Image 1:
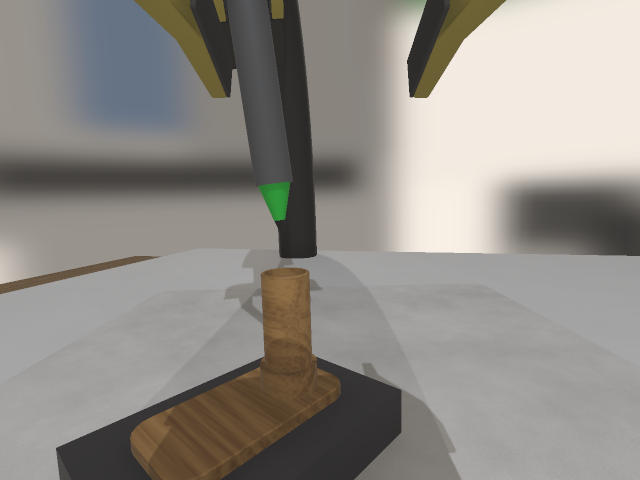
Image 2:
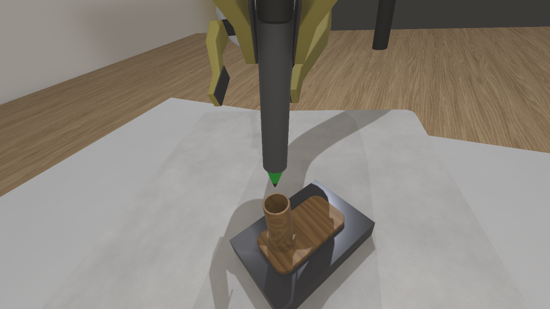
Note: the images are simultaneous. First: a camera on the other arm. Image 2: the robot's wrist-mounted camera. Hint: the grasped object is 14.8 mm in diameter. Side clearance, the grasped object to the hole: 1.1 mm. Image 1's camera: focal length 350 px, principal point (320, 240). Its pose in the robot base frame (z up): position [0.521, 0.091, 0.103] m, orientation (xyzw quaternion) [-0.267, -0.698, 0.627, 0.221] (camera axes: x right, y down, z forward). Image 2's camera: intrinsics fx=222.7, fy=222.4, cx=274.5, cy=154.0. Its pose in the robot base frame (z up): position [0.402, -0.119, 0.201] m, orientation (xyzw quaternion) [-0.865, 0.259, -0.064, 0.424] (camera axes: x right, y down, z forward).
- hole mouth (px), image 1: (285, 272)
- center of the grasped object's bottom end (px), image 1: (281, 231)
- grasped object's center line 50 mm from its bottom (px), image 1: (261, 101)
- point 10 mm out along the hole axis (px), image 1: (284, 247)
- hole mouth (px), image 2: (276, 203)
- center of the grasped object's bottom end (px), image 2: (274, 186)
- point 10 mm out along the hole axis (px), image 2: (274, 194)
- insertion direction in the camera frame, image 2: [0.11, 0.77, 0.63]
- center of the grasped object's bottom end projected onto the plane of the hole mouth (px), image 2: (277, 201)
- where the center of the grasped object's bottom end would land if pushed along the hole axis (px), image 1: (283, 272)

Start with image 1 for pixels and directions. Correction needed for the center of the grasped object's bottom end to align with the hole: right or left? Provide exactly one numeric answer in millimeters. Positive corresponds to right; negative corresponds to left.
0.9

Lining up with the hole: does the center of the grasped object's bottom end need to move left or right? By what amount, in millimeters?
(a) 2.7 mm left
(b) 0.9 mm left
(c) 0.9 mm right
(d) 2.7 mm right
c
